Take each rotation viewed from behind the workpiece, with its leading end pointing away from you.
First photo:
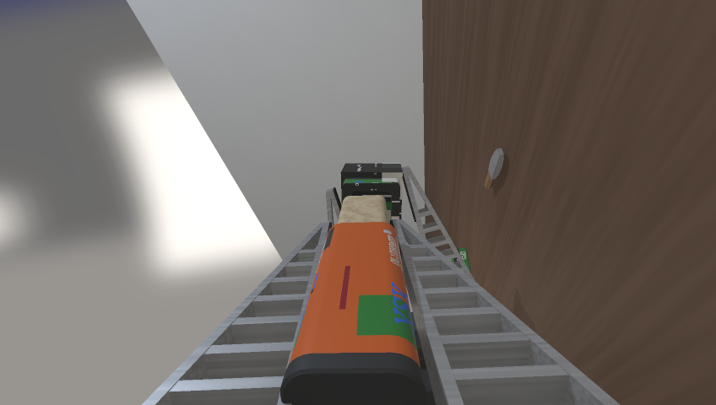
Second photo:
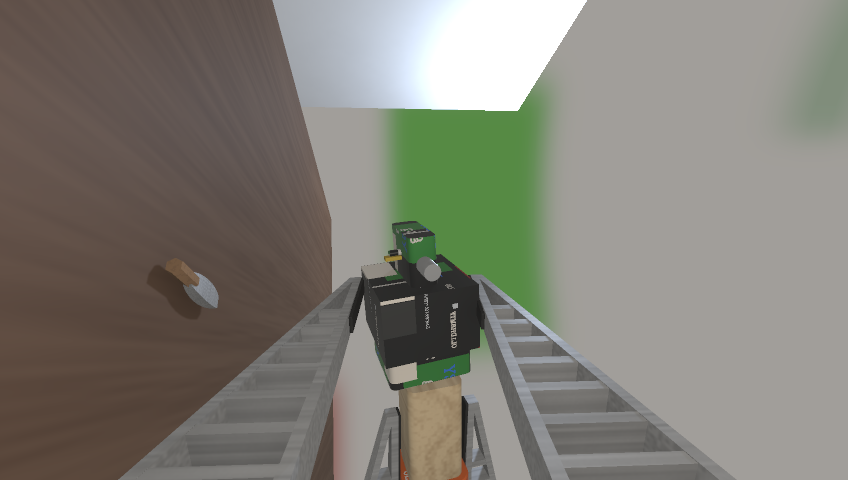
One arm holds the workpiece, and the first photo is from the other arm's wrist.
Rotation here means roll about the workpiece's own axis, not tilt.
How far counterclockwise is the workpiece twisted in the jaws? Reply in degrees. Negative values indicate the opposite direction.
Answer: 17
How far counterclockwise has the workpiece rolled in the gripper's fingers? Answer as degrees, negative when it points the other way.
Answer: 17
